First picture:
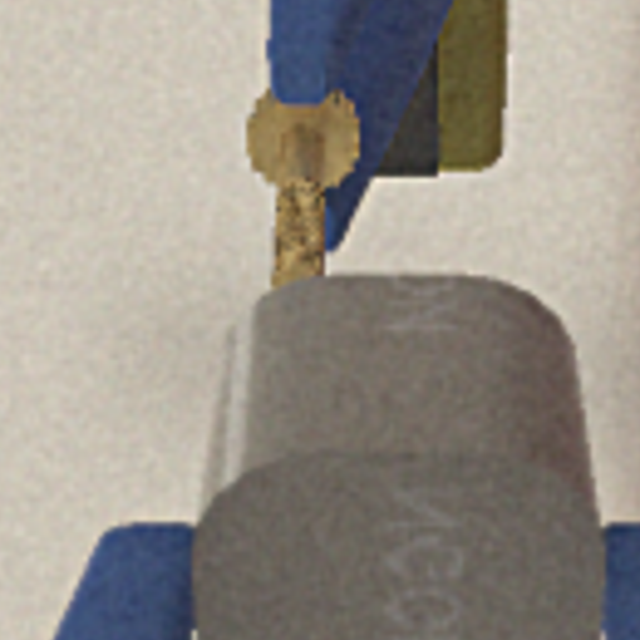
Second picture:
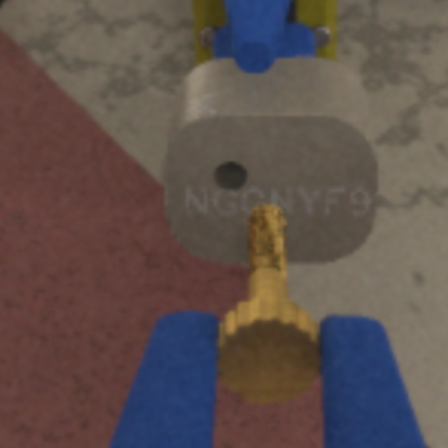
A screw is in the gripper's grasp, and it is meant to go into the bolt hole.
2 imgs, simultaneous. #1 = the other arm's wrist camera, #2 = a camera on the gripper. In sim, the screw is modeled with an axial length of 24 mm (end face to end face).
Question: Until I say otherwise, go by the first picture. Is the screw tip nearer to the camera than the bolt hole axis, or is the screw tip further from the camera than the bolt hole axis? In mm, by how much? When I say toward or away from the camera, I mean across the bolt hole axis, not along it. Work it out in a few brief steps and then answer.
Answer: The first picture: tip at [298, 287], bolt hole at [361, 382]
The second picture: tip at [266, 218], bolt hole at [230, 176]
Let g be the gap along the axis, d the offset away from the first picture's camera, and s the offset to the right in the first picture
s ≈ -4.7 mm
In the first picture it looks 6.7 mm out along the axis: 0.63 g - 0.77 d - 0.03 s = 6.7
In the second picture it looks 4.3 mm across the axis (right is positive): 0.99 d + 0.16 s = 4.3
Solving: g = 16.6 mm, d = 5.1 mm
Answer: 5.1 mm further
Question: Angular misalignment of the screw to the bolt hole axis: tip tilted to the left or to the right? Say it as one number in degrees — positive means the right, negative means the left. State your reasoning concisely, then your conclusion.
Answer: Tip at [298, 287]
20 mm back along its center line: [302, 148]
If it were straight, that would be at [310, 144]
The difference has a component of 8.0 px to the left
At about 12.01 px/mm, that's 8.0 / 12.01 = 0.7 mm
Its tail end leans asin(0.7 / 20) = 2° that way, so its tip points to the right
Answer: 2
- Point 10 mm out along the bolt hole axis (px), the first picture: [364, 288]
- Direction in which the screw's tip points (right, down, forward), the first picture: [0.04, 0.44, -0.90]
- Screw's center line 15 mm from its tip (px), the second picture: [267, 302]
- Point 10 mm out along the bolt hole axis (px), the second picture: [227, 221]
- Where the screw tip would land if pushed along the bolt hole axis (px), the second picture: [267, 141]
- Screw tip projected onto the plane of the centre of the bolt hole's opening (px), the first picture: [284, 441]
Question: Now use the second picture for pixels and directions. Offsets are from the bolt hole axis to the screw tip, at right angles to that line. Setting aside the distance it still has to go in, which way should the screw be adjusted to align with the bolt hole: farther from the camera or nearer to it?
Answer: Farther
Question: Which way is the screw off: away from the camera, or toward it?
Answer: toward
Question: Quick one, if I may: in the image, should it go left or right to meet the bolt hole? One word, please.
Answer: left
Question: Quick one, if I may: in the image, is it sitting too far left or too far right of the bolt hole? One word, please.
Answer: right
